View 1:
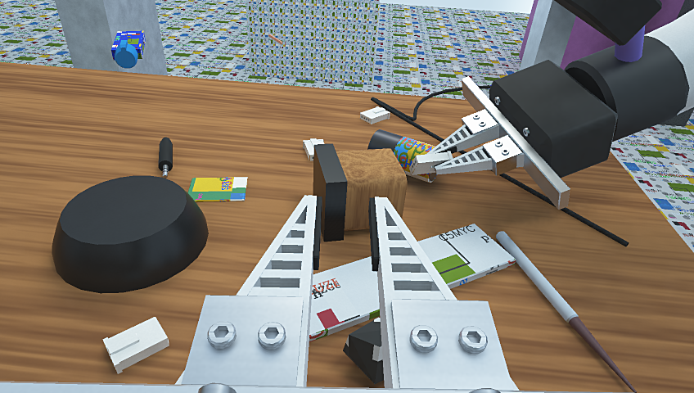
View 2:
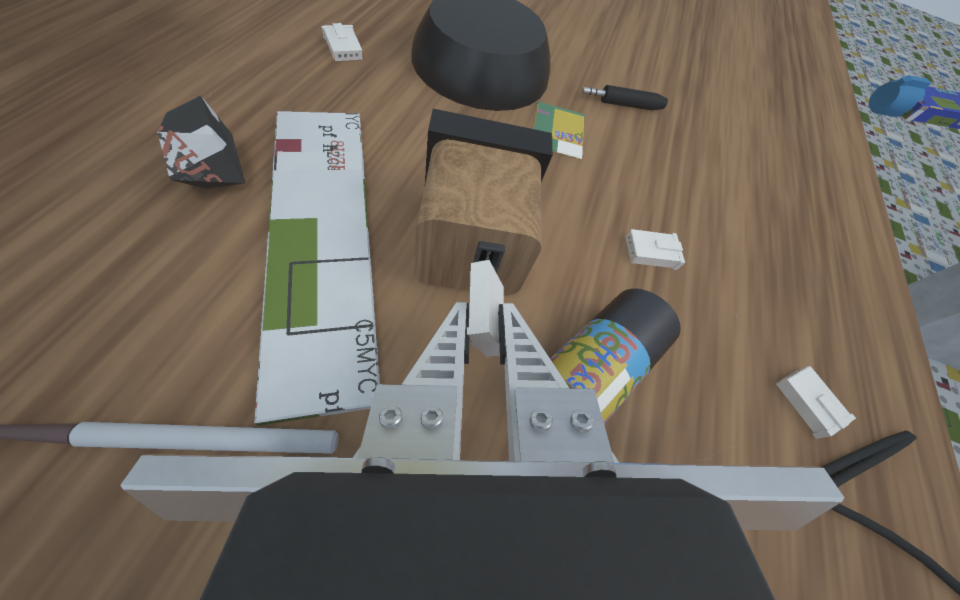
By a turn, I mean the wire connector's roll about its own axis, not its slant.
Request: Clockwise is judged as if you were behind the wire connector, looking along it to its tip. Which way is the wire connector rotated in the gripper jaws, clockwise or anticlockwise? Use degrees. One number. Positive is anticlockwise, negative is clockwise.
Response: 20
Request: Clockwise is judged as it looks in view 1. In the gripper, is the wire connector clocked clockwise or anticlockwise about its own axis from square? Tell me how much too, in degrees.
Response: 20° clockwise
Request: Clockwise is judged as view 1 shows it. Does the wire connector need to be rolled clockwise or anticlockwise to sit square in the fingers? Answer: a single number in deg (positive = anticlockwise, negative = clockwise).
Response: 20
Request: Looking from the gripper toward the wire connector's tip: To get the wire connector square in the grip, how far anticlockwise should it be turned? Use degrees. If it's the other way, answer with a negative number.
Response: -20
